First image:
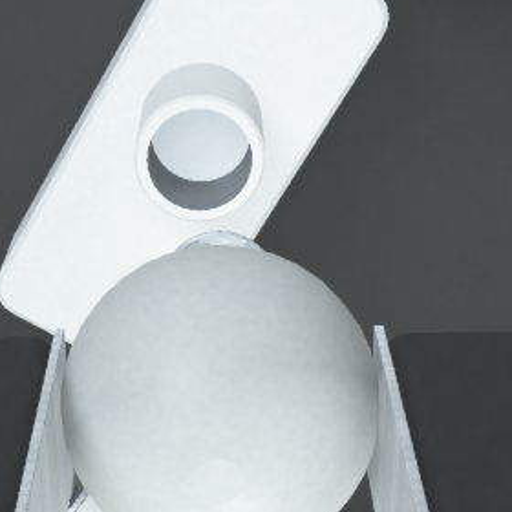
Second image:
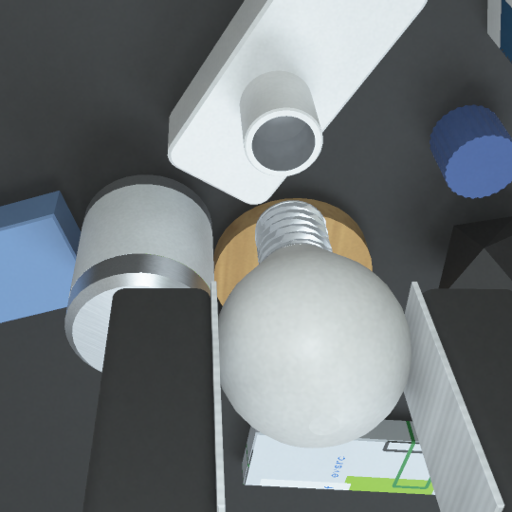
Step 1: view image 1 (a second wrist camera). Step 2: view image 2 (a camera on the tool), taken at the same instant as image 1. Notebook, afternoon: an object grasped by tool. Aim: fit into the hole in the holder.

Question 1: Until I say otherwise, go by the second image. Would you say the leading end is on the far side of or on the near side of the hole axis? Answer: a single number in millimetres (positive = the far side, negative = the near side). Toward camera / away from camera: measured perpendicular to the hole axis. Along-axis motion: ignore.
-4
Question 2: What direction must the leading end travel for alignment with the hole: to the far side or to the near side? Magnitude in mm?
4 mm to the far side
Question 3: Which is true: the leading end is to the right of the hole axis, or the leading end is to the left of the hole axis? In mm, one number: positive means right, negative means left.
-2
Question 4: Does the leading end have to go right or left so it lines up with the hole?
Right
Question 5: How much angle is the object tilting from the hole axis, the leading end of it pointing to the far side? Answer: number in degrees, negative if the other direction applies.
0
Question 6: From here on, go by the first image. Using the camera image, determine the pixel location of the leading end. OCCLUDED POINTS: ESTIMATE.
(219, 283)
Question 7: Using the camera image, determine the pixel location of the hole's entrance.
(199, 160)
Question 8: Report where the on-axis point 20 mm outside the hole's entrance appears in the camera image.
(197, 213)
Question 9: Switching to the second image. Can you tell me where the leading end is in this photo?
(289, 227)
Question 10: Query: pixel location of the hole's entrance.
(283, 144)
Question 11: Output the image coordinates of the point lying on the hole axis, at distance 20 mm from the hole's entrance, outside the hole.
(294, 200)
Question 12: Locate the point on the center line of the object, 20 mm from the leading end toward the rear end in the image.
(304, 310)
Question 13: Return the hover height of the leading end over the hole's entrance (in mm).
33
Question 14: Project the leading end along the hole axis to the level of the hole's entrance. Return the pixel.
(272, 130)
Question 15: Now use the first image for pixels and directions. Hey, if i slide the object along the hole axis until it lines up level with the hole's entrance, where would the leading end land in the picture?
(219, 185)
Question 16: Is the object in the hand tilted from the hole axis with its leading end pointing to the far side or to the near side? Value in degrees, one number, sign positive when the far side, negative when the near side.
0
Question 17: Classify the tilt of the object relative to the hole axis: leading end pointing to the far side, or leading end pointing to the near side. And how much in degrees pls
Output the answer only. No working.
0°
